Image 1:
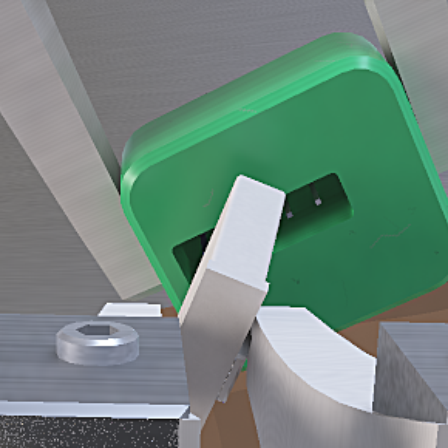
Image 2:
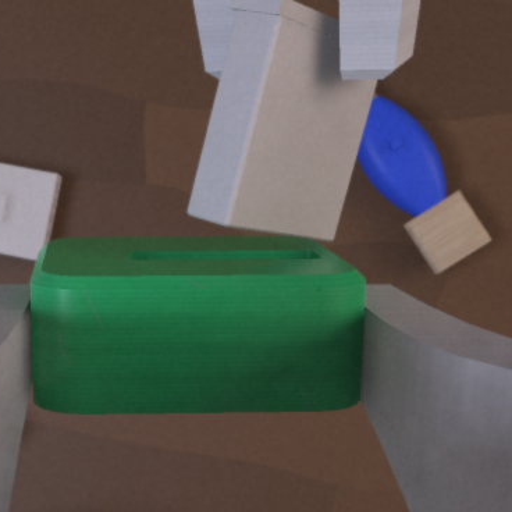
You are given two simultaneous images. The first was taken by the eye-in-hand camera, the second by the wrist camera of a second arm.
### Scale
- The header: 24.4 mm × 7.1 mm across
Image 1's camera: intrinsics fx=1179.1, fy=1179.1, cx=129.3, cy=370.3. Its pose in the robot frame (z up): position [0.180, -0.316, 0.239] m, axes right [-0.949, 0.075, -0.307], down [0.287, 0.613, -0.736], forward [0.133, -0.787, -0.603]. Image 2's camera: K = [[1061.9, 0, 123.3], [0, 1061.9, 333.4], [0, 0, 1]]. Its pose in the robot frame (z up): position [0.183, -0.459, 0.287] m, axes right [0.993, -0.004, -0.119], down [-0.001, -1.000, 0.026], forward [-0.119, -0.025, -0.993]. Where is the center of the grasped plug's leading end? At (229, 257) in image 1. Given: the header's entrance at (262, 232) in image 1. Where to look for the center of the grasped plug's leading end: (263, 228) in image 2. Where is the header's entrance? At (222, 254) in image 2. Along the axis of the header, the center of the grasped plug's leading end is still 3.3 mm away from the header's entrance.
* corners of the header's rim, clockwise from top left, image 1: (169, 248), (335, 170), (355, 216), (192, 290)
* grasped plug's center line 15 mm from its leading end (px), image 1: (212, 315)
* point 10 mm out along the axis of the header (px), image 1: (269, 260)
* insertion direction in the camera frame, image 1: [0.01, -0.46, 0.89]
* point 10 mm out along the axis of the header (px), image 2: (224, 176)
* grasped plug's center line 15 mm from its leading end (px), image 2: (293, 111)
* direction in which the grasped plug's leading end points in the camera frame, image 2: [-0.23, 0.95, 0.19]
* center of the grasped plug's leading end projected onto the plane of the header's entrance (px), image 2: (262, 254)
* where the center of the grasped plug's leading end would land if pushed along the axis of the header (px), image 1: (228, 248)
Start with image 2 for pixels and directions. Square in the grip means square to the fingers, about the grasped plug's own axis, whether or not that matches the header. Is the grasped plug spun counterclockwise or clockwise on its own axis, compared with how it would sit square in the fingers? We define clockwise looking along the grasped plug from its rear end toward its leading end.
clockwise
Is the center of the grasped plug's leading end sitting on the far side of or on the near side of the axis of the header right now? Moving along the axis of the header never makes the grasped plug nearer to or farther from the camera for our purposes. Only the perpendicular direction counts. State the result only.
far side
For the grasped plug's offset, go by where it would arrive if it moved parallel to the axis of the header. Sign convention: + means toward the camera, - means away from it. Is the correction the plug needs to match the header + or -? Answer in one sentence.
The correction is +.
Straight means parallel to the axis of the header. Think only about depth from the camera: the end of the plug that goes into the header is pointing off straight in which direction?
Toward the camera
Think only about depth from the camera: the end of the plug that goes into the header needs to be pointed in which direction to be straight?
Away from the camera
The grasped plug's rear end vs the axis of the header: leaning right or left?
right
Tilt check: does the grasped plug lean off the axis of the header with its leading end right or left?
left
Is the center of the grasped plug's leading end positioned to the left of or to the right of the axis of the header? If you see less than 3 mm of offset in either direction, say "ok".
right
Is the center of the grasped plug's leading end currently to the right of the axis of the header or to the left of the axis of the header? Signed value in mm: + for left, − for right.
-5
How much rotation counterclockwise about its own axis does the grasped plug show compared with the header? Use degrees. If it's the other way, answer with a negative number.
44
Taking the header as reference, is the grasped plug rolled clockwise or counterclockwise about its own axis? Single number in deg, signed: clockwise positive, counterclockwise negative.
-44
